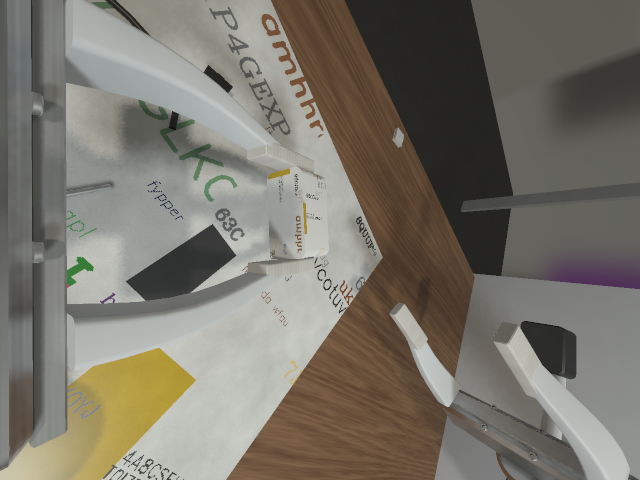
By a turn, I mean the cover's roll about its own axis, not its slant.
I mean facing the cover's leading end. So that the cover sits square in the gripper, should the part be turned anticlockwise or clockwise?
Anticlockwise
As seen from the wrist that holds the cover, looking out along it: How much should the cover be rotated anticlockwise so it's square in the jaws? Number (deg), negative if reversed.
-3
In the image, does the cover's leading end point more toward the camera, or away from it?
Away
